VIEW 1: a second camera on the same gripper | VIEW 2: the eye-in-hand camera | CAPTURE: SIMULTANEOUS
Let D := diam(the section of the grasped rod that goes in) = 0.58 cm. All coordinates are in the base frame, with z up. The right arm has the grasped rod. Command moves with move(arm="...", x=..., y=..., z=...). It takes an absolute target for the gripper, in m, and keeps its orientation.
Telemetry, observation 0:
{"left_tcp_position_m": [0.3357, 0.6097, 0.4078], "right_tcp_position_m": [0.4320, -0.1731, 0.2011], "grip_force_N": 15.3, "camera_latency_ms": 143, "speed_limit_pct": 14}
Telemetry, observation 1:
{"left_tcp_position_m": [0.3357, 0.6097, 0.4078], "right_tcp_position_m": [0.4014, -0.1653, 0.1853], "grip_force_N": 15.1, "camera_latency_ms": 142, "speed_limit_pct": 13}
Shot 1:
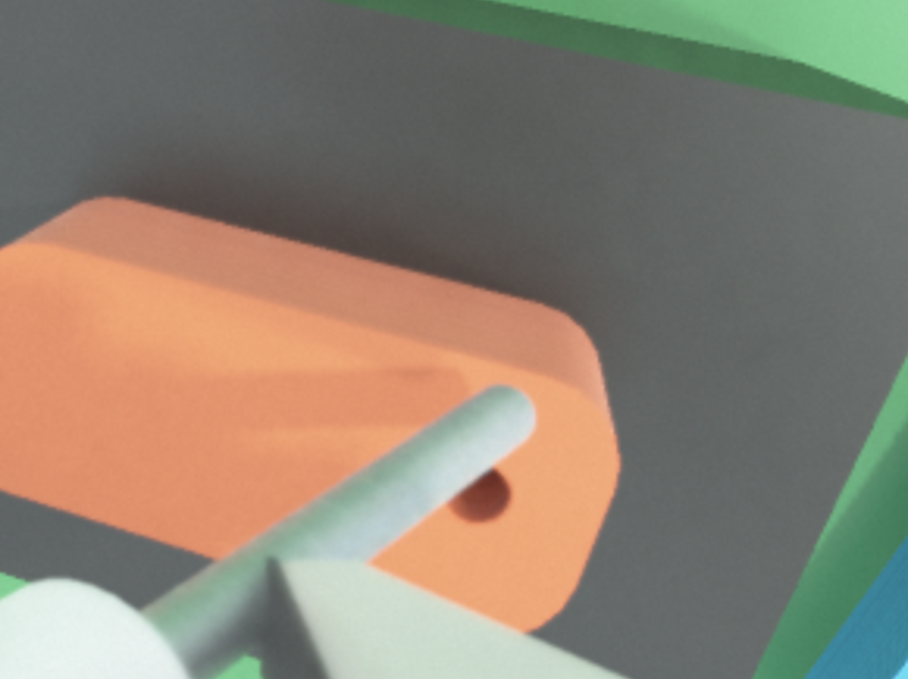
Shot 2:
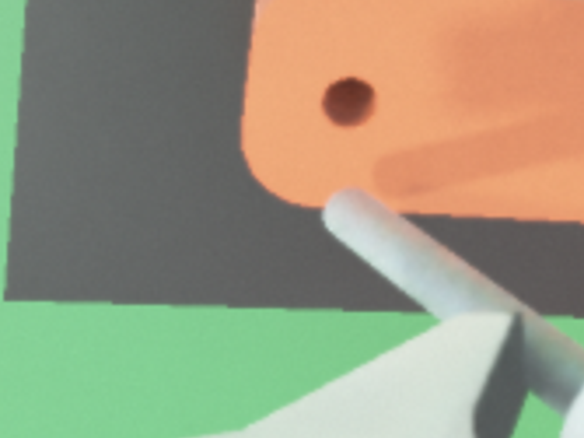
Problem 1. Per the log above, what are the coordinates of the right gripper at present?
[0.4014, -0.1653, 0.1853]
